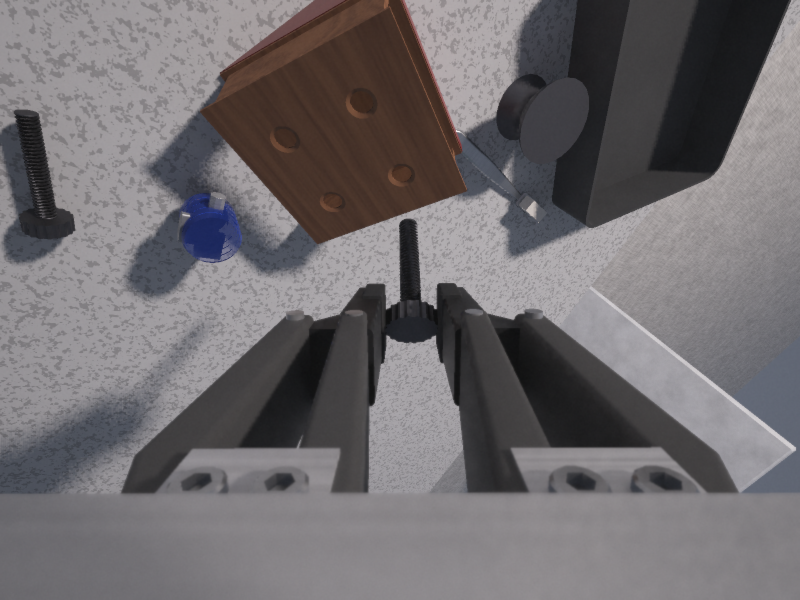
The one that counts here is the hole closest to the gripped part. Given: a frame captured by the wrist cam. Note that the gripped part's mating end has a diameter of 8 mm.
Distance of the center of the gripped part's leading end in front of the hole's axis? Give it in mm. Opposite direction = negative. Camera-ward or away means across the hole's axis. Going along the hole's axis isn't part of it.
-0.1
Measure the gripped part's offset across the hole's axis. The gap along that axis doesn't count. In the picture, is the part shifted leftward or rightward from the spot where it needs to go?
It's shifted rightward.
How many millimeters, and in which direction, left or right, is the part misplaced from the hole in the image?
2.9 mm, right
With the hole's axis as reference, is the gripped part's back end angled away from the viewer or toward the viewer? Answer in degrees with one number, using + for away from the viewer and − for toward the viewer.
2.6
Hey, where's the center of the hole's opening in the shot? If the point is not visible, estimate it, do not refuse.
[401, 175]
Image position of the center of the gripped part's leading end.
[408, 224]
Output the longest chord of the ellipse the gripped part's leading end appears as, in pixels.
18 px
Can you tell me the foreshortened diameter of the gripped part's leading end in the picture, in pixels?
13 px
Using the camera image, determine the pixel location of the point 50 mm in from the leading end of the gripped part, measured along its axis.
[411, 326]
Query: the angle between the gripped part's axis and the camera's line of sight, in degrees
45.5°
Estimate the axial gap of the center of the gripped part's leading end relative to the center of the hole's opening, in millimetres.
33.2 mm
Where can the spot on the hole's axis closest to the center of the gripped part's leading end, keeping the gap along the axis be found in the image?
[401, 224]
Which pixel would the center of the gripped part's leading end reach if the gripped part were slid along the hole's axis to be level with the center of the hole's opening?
[407, 175]
